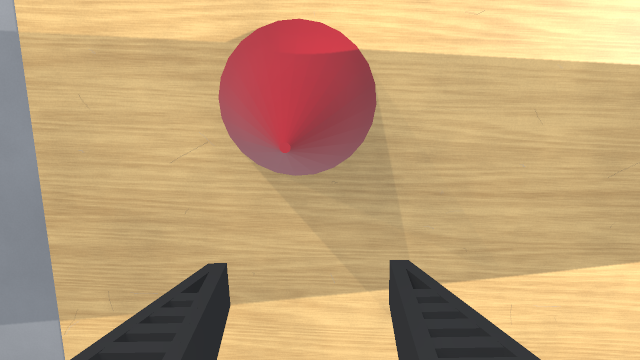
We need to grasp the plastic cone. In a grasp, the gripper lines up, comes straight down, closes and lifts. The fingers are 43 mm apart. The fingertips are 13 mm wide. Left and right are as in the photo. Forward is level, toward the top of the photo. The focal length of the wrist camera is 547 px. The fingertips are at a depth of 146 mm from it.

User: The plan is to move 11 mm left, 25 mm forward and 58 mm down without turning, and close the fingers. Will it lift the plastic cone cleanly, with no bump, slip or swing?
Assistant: Yes.

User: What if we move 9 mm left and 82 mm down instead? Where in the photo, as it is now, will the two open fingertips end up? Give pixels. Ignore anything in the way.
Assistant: (239, 183) and (344, 181)

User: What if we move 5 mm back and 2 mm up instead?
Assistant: (228, 306) and (389, 303)
